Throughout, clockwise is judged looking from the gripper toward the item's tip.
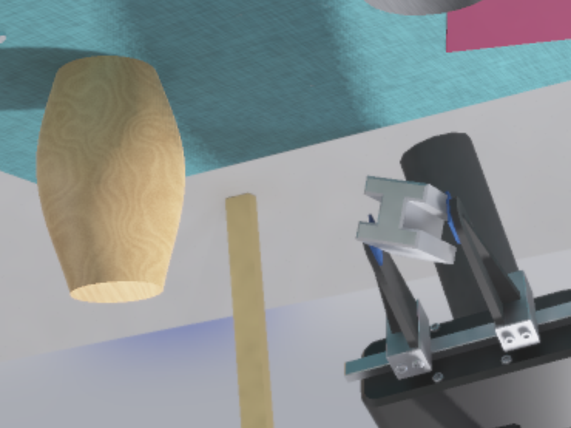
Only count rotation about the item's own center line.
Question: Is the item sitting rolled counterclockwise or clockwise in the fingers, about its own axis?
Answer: Counterclockwise

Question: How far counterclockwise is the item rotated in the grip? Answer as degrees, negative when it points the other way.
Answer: 24
